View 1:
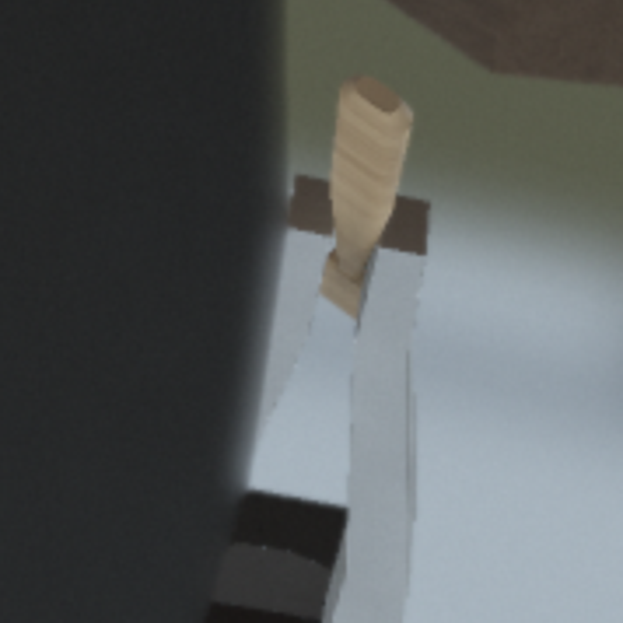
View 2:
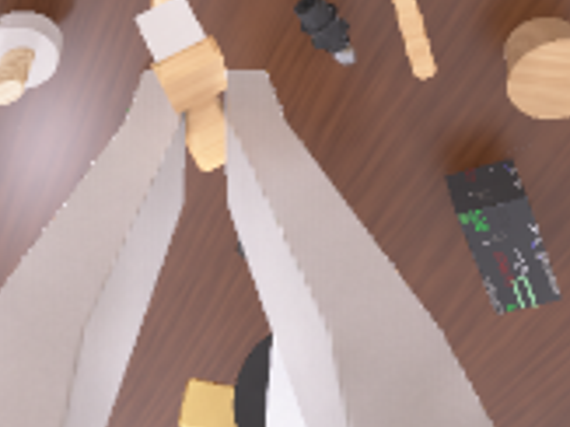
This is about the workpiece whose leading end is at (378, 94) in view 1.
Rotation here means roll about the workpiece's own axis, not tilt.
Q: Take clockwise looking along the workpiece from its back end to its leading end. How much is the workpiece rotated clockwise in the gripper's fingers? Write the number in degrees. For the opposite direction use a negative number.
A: -27
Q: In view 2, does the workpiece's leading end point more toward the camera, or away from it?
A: away
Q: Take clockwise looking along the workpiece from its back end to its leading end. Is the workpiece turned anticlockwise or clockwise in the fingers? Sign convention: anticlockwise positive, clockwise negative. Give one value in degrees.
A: 27
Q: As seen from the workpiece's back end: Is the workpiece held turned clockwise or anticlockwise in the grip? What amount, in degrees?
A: anticlockwise, 27 degrees
